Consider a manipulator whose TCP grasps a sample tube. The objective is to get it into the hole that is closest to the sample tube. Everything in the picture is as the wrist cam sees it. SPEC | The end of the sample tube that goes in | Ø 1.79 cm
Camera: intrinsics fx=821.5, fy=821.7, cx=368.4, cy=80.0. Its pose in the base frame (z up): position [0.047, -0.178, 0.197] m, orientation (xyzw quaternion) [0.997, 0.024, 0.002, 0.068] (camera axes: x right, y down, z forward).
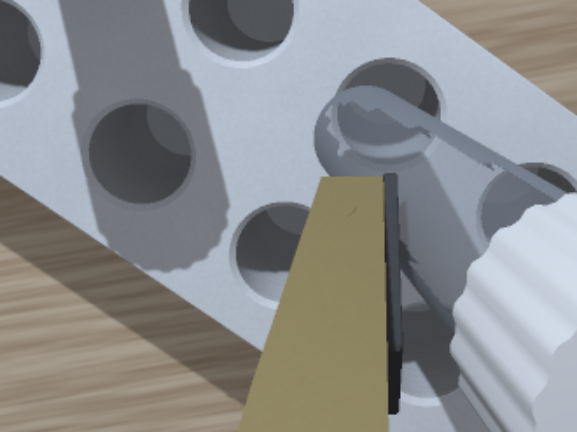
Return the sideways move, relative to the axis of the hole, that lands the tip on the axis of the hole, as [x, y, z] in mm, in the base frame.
[4.7, 2.4, 0.0]
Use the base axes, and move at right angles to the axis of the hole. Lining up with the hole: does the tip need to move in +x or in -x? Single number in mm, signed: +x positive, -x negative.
4.7
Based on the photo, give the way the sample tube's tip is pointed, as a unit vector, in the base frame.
[-0.23, -0.01, -0.97]
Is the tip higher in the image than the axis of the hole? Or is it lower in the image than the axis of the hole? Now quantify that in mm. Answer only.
2.2 mm lower
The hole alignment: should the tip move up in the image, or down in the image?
up
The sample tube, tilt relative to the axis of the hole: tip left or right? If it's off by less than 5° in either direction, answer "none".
left
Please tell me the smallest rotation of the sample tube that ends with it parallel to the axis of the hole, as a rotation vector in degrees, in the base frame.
[1, -14, 0]
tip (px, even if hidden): (363, 135)
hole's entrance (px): (389, 115)
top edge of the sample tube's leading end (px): (363, 89)
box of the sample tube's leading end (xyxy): [317, 90, 407, 179]
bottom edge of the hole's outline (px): (389, 166)
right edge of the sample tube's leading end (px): (407, 133)
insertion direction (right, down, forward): [0.00, -0.14, 0.99]
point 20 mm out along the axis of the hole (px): (392, 138)
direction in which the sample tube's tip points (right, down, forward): [-0.23, -0.13, 0.96]
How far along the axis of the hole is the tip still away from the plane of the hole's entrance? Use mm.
Hard to tell when looking along the axis: about 1 to 17 mm. A look from the side would help.
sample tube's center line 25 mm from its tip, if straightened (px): (361, 170)
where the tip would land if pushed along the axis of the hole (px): (363, 127)
